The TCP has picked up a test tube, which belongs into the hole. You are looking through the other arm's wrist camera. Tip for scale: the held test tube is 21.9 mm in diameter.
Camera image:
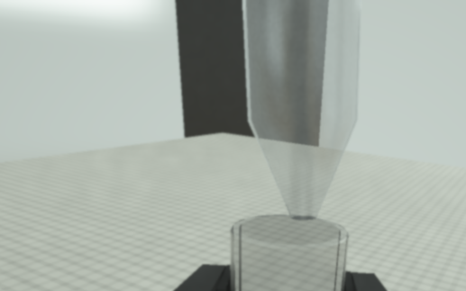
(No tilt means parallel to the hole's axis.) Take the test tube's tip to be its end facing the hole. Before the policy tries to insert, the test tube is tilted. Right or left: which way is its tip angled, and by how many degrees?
Right, 4 degrees
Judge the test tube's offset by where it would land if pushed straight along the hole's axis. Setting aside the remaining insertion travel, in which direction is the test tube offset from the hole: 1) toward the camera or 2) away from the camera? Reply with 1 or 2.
1
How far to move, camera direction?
8.1 mm away from the camera.
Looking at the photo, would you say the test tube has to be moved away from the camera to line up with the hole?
Yes
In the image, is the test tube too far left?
No
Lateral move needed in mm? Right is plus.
-3.0 mm
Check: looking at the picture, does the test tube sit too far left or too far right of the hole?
Too far right
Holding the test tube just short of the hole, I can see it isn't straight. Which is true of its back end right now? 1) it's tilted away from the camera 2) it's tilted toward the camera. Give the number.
1
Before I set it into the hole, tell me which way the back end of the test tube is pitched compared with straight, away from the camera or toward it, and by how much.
Away from the camera by 4°
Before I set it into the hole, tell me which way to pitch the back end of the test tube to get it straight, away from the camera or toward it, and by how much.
Toward the camera by 4°
